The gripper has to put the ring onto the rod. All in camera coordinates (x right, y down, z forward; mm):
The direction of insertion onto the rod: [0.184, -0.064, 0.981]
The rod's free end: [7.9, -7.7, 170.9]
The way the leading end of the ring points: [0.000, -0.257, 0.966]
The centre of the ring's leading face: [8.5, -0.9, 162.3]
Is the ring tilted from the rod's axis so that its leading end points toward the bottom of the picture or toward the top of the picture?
up
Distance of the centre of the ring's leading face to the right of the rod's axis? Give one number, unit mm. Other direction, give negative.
2.2
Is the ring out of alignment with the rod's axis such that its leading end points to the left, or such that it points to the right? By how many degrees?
left, 10.4°
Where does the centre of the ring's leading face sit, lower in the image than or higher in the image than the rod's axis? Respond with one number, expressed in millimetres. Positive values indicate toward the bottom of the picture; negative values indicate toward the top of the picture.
6.2
